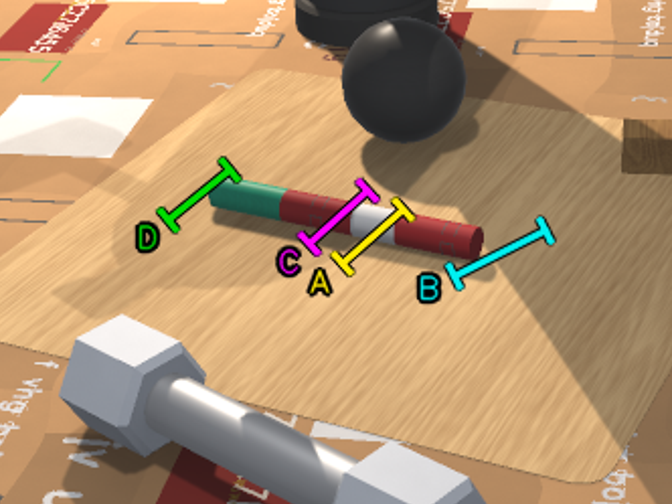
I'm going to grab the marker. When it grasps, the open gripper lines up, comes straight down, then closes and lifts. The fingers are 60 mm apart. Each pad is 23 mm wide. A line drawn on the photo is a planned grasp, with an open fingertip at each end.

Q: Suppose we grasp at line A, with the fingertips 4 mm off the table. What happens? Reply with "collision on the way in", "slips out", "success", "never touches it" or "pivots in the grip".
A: success
